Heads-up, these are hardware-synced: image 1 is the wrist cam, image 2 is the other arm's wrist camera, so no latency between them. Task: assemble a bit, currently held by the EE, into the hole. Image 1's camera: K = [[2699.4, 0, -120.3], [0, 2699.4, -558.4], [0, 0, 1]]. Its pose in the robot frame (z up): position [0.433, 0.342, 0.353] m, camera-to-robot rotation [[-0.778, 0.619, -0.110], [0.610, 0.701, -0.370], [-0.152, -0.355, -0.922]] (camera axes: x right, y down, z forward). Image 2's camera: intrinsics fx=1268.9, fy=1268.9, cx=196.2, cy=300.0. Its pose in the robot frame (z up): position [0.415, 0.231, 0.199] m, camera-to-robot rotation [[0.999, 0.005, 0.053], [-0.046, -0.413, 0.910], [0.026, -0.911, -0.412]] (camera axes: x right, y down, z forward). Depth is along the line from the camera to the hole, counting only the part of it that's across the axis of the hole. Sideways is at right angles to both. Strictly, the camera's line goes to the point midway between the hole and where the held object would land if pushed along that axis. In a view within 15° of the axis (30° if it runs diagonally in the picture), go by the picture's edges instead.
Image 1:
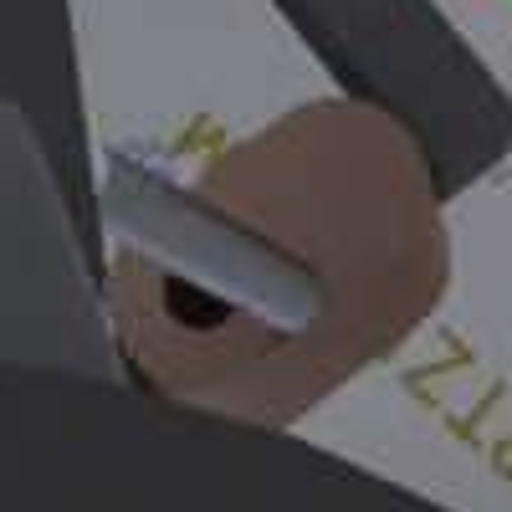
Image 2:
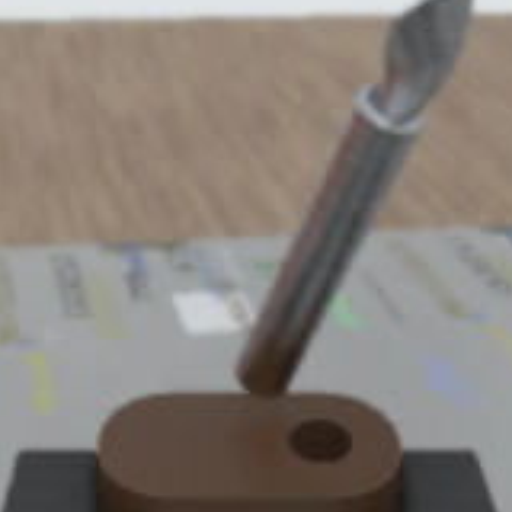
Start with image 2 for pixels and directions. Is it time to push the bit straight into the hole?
Not yet. Swing the bit's back end 15.9° left and 10.1° away from the camera, pivoting on its leading end. Shift the bit 5.6 mm right and 4.6 mm toward the camera. Then push it straight in.
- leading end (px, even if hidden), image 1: (293, 295)
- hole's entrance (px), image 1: (200, 291)
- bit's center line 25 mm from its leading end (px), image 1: (125, 202)
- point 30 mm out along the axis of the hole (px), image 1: (129, 171)
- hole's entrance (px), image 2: (320, 440)
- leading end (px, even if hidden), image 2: (260, 378)
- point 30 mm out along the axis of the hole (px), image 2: (344, 140)
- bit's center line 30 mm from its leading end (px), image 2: (381, 130)
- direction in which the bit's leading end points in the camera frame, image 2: [-0.26, 0.64, 0.72]
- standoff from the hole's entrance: 2.8 mm
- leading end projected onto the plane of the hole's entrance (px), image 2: (259, 401)
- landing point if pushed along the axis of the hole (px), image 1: (298, 305)
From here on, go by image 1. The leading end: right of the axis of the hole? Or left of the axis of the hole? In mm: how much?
right, 5.8 mm
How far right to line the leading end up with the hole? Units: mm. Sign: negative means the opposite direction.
-5.8
